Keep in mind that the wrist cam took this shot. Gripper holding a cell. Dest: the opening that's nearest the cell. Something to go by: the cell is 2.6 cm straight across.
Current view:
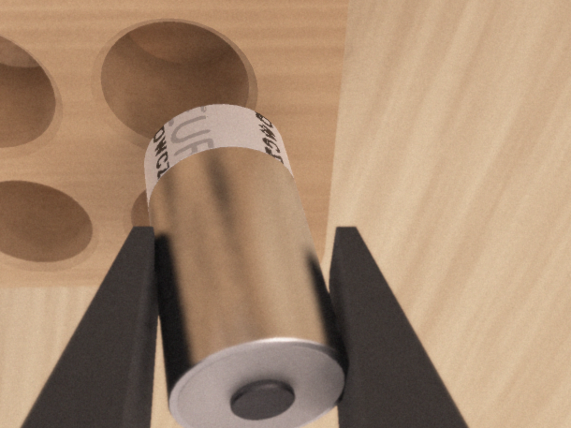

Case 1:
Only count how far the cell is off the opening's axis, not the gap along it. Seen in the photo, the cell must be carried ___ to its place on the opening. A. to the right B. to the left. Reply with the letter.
B
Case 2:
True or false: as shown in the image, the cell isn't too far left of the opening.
True
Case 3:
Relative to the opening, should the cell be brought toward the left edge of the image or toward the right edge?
It should be brought toward the left edge.
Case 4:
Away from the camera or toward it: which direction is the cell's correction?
Toward the camera.
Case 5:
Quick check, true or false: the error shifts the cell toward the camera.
False
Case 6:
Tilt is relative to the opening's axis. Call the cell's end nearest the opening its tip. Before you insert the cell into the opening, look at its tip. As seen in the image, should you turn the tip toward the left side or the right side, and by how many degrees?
The right side, 9 degrees
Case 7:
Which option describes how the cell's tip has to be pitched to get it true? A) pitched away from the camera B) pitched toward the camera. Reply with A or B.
B
